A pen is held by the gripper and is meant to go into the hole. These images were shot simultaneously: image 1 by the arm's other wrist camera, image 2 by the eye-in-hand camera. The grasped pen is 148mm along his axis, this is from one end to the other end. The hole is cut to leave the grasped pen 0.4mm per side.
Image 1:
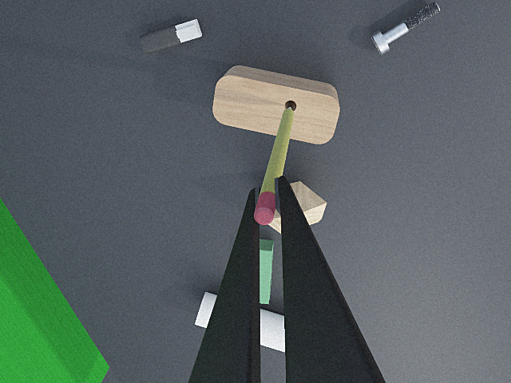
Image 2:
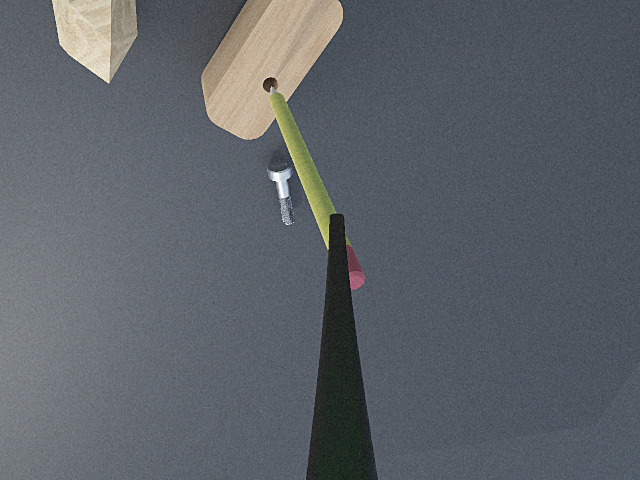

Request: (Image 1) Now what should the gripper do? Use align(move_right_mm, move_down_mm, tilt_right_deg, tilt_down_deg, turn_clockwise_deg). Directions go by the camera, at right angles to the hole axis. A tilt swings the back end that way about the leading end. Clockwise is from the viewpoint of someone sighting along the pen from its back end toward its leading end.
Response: align(0.0, 0.0, 0, 0, 0)
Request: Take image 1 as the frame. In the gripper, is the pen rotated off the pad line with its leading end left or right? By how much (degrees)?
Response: 0°
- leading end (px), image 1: (290, 107)
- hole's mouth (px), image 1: (290, 106)
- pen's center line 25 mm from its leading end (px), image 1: (287, 118)
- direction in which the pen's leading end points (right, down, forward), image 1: [0.13, -0.43, 0.89]
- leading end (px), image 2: (271, 87)
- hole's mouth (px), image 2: (270, 84)
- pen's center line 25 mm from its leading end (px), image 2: (280, 107)
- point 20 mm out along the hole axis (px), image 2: (277, 101)
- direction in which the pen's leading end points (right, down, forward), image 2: [-0.23, -0.59, 0.77]
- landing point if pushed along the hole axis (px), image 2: (270, 84)
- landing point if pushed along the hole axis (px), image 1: (290, 106)
